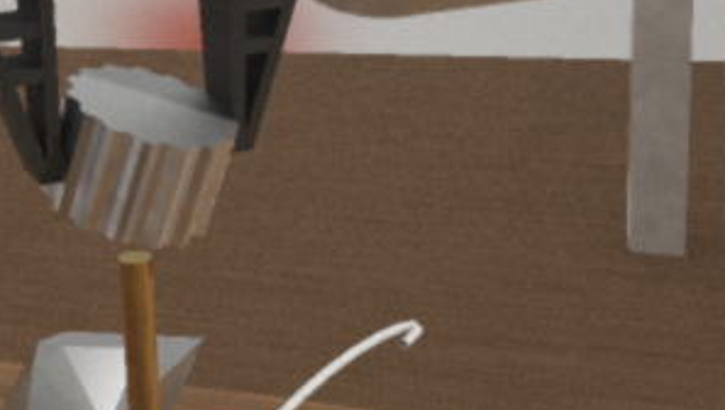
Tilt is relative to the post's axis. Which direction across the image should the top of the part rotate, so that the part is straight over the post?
Left
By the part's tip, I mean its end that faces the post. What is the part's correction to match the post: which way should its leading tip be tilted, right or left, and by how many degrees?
Right, 18.0 degrees
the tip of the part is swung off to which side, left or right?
left
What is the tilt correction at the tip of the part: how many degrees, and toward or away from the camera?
10.2° toward the camera
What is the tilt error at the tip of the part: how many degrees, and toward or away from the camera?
10.2° away from the camera
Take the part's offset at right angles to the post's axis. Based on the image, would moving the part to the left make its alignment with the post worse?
Yes
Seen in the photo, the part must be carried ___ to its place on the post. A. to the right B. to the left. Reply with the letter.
A
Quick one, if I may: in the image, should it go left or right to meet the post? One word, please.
right
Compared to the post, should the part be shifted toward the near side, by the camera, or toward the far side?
Toward the near side, 3 mm.
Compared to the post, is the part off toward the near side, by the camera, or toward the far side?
Toward the far side, 3 mm.
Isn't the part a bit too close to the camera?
No
